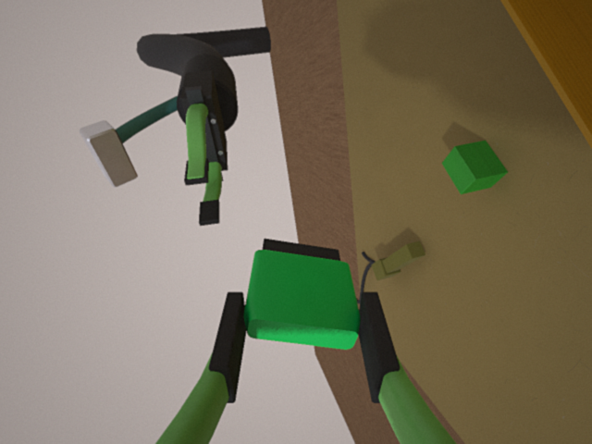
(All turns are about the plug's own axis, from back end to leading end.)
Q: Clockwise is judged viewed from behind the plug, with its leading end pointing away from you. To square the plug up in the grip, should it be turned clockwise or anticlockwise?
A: Anticlockwise
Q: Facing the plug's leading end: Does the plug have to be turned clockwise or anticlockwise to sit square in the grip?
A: Clockwise
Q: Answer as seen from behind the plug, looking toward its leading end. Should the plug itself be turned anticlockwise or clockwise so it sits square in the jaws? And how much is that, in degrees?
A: Anticlockwise, 11°
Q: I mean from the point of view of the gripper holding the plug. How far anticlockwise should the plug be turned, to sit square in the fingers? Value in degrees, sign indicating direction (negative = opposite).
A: 11
